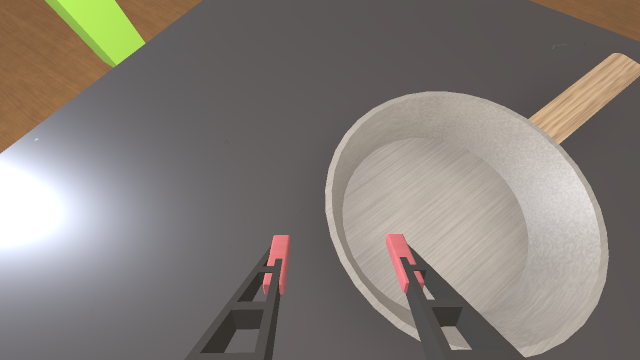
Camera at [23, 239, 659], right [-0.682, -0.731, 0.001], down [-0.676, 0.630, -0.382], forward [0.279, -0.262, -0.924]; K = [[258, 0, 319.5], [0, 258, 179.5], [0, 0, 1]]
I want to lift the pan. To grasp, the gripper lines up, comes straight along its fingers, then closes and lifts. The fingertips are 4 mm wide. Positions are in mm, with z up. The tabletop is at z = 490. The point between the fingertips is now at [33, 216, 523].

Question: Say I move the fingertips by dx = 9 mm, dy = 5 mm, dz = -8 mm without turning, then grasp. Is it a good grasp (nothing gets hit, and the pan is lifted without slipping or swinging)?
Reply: No

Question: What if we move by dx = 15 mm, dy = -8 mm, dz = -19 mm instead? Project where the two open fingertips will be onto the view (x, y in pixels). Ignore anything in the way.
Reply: [288, 217] and [370, 216]

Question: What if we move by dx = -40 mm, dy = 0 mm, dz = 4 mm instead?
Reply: [346, 302] and [453, 301]
